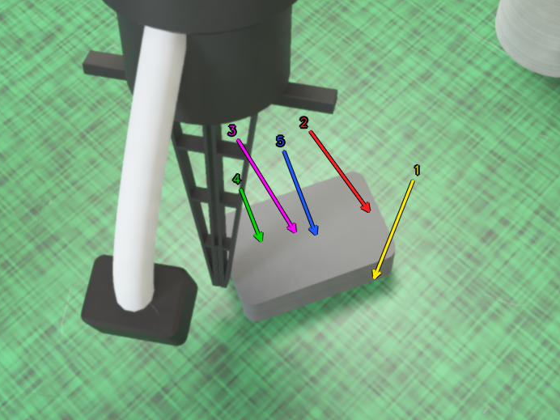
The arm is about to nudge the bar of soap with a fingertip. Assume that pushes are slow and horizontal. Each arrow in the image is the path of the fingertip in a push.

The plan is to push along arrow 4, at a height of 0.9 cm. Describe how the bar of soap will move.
It slides, and turns counterclockwise by about 15° (seen from above).
